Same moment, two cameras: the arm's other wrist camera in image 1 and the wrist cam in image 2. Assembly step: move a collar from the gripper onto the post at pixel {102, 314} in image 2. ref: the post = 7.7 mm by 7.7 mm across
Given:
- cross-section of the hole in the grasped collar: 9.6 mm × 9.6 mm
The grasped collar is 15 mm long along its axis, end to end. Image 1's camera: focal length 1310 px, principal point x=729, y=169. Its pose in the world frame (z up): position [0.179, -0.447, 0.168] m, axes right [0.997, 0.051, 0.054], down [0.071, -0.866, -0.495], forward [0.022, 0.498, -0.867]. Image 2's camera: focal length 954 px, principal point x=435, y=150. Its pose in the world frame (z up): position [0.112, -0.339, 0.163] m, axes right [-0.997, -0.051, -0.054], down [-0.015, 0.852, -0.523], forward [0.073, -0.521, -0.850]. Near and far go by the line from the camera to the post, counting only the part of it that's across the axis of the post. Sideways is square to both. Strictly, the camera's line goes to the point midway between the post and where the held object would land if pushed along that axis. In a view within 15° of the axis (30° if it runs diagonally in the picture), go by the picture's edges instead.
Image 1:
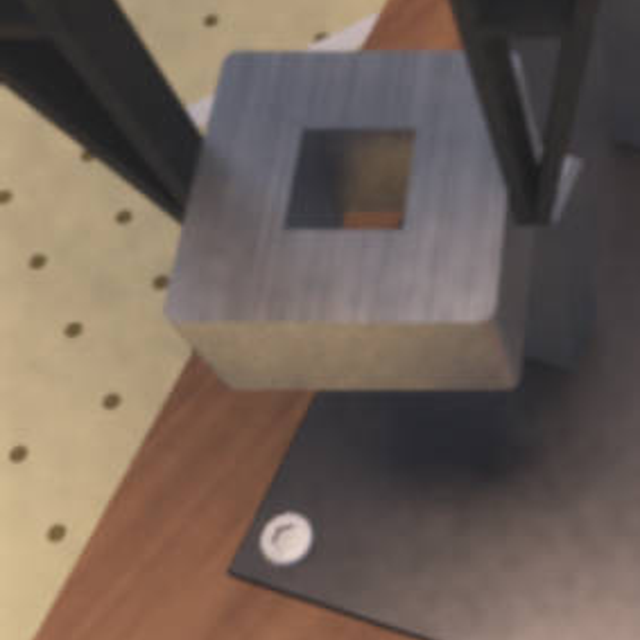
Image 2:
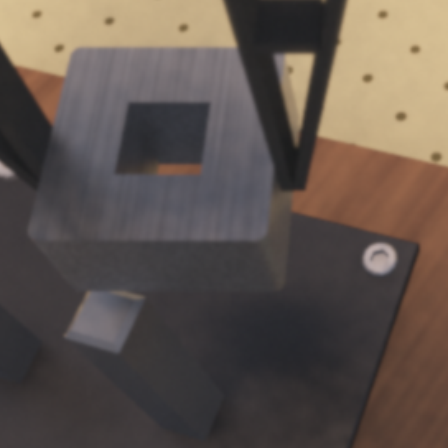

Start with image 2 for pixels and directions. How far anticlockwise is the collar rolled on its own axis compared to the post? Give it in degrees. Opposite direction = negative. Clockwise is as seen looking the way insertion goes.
17
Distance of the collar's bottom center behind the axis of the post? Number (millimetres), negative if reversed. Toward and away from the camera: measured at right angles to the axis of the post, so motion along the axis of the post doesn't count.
2.6
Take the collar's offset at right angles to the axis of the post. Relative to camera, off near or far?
Far
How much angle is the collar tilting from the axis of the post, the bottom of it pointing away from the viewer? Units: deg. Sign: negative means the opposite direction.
3
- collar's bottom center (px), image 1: x=390, y=257
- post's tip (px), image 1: x=533, y=176
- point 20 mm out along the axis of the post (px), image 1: x=516, y=64
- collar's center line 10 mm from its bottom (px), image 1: x=364, y=204
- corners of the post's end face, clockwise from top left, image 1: x=516, y=143, x=571, y=160, x=550, y=209, x=494, y=192
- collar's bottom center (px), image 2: x=191, y=197
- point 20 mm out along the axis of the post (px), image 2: x=38, y=245
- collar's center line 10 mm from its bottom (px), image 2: x=172, y=157
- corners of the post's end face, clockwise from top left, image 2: x=92, y=287, x=134, y=299, x=113, y=342, x=70, y=330
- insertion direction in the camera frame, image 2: [0.05, 0.52, 0.85]
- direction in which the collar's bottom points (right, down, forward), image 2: [0.00, 0.51, 0.86]
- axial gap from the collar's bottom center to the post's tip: 6.8 mm
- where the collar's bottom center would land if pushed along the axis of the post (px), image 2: x=205, y=222
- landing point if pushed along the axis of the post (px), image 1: x=402, y=288
